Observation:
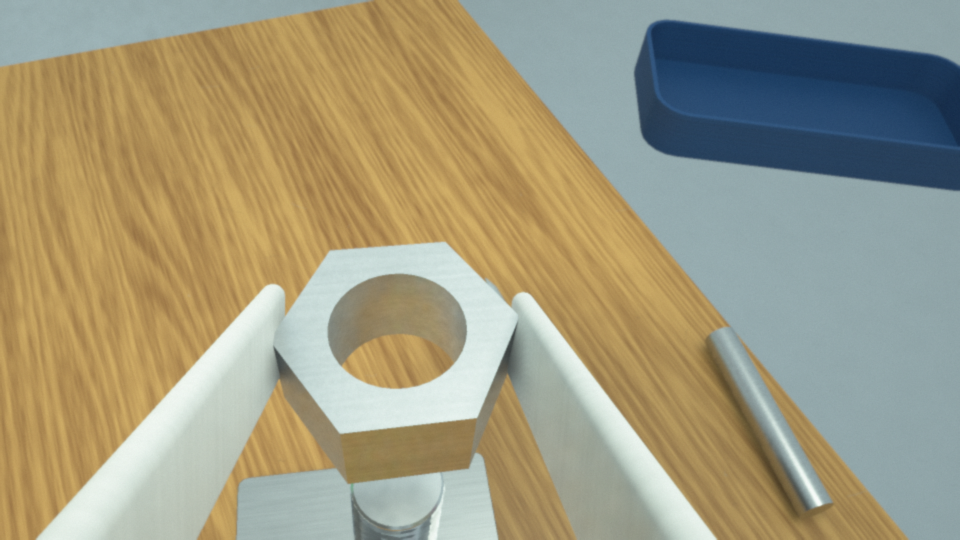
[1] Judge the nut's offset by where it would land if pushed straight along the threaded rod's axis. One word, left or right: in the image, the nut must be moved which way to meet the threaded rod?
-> right
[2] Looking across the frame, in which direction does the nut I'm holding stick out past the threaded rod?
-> To the left.
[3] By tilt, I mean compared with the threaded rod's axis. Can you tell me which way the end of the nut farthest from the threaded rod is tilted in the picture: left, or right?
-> Left
